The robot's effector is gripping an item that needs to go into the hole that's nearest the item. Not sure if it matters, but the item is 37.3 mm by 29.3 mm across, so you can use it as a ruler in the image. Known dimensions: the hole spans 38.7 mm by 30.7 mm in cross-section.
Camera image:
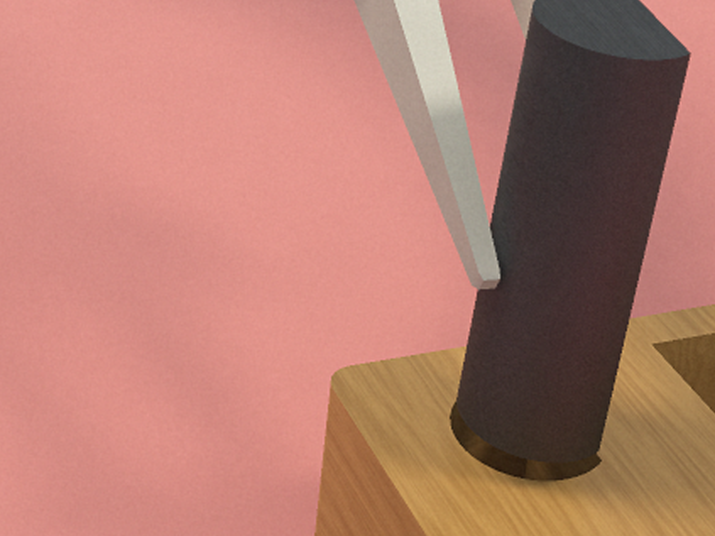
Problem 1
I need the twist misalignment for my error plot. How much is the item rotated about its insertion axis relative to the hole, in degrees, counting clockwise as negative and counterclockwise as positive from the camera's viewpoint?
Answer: -7°
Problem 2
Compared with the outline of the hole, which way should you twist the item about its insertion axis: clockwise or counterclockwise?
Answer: Twist it counterclockwise.
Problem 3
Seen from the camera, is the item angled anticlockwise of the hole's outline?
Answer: No
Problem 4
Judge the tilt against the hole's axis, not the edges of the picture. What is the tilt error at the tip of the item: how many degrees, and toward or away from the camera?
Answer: 2° toward the camera
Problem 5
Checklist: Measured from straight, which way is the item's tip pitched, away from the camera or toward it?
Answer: The tip is pitched 2° toward the camera.
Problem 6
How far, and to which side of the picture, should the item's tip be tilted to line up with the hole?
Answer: 3° to the right
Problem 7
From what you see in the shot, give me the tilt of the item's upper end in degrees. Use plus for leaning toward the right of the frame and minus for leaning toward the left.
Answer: 3°
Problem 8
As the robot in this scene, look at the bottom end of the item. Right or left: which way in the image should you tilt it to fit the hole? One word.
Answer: right
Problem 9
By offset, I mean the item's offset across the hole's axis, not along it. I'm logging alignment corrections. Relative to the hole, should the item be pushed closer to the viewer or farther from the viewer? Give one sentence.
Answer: It should be pushed farther from the viewer.
